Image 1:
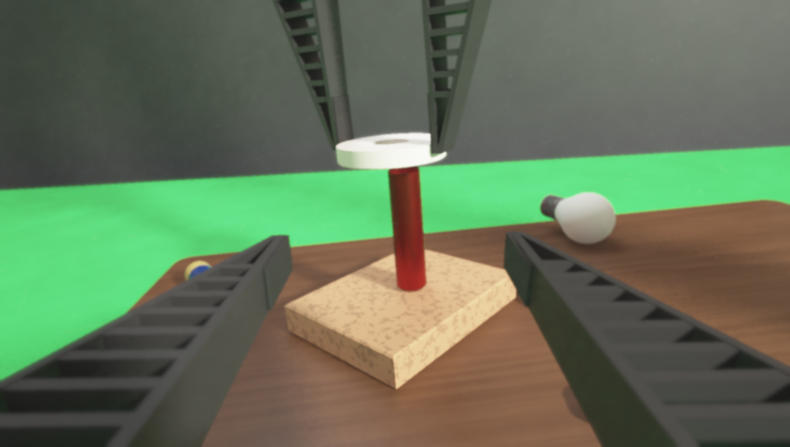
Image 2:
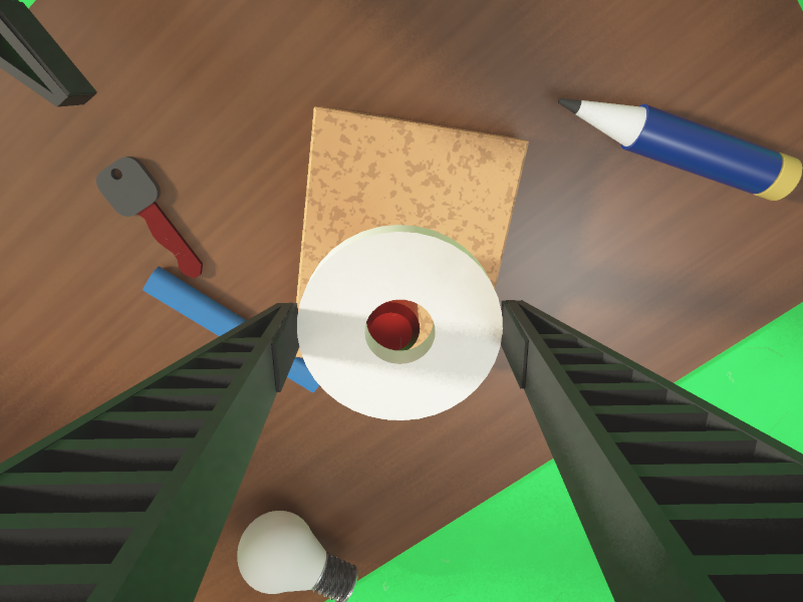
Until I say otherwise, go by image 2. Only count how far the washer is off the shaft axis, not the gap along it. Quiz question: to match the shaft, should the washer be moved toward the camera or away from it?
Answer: Away from it
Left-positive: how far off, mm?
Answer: -2.2 mm
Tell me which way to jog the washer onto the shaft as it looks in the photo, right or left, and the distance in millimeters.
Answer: Left, 2.2 millimeters
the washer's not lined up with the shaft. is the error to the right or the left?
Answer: to the right
